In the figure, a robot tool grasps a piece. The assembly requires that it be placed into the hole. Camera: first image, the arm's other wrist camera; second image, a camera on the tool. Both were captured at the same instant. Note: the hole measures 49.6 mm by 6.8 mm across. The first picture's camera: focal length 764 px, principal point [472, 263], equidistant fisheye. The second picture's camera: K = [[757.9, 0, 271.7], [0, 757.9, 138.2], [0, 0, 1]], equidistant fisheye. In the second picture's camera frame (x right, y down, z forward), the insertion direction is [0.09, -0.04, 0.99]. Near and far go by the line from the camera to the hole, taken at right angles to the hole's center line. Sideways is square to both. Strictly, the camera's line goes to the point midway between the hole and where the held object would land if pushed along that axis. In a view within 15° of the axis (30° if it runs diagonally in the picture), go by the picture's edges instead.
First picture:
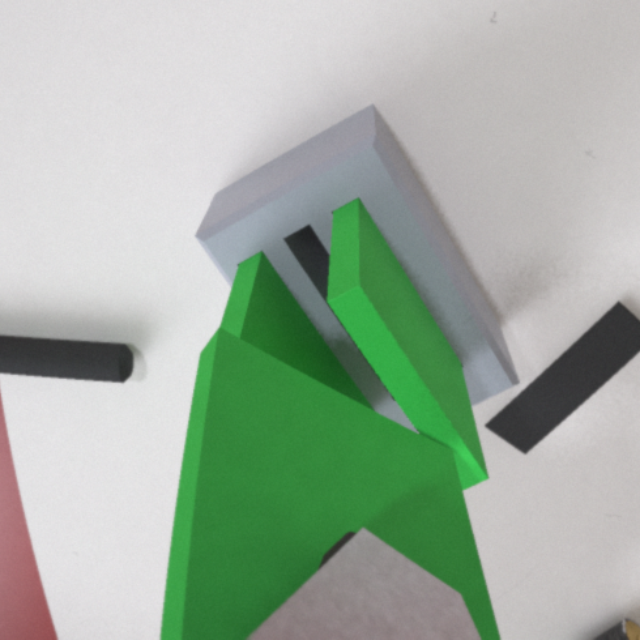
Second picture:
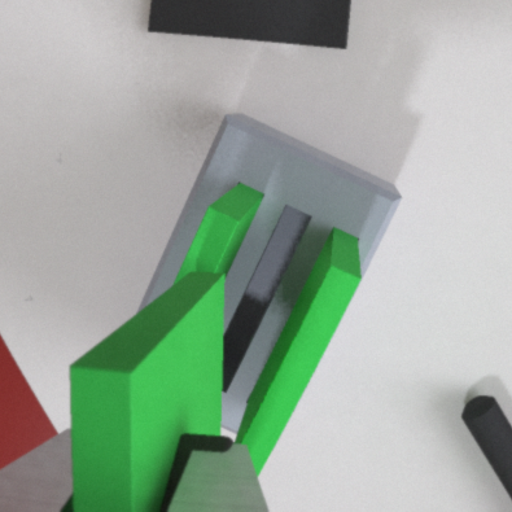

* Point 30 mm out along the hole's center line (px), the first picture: [355, 393]
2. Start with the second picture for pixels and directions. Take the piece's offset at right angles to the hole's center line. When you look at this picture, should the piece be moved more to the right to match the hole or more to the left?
right
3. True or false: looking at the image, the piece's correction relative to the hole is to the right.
True
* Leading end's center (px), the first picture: [333, 405]
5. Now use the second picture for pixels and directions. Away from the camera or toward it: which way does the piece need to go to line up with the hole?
toward
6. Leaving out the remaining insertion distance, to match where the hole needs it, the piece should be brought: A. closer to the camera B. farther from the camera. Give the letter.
A
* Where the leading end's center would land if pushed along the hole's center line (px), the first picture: [336, 288]
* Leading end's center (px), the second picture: [205, 400]
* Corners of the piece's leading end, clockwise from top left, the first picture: [219, 326], [452, 449], [431, 470], [200, 352]
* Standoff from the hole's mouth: 4.51 cm
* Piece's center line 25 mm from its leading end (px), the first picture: [340, 513]
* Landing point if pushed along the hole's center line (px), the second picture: [238, 331]
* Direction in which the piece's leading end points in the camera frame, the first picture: [-0.19, -0.48, 0.86]
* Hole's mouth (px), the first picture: [353, 318]
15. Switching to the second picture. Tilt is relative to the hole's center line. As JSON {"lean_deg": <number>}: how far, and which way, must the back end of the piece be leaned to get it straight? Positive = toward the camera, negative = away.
{"lean_deg": -5}
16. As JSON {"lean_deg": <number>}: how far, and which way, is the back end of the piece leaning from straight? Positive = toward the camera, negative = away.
{"lean_deg": 5}
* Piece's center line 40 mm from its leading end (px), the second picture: [162, 485]
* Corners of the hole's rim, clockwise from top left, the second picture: [285, 203], [312, 216], [226, 393], [201, 381]
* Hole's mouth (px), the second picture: [255, 302]
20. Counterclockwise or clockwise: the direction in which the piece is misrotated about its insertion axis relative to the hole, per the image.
counterclockwise
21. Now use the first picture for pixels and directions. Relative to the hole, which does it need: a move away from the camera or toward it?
away
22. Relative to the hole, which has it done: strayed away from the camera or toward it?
toward
